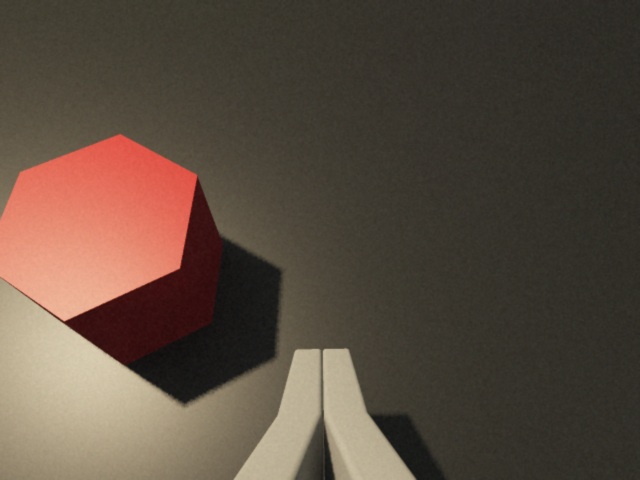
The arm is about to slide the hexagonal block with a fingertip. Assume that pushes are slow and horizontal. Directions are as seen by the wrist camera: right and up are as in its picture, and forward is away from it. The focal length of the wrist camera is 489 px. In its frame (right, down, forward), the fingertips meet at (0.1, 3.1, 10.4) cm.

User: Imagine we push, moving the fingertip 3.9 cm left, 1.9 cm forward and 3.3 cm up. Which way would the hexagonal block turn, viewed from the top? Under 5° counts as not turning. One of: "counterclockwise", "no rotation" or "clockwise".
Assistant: counterclockwise

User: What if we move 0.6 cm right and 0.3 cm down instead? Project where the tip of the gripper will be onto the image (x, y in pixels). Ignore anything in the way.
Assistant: (349, 398)

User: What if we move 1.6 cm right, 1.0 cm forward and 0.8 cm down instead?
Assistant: (389, 402)
